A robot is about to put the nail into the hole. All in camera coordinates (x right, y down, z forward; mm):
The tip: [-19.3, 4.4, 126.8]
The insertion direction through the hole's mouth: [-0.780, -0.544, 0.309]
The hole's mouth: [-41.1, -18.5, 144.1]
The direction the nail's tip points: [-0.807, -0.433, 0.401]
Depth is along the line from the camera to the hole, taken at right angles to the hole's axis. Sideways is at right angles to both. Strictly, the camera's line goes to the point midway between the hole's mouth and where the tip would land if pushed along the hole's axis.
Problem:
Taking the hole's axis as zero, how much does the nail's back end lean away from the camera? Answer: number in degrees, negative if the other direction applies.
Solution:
-6
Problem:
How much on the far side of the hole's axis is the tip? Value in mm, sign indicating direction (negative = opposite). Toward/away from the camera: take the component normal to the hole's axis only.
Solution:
-6
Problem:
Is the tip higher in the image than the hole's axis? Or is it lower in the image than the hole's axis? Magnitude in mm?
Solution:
7 mm lower
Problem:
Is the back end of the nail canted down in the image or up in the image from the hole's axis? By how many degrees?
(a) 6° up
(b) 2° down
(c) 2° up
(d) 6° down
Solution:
a
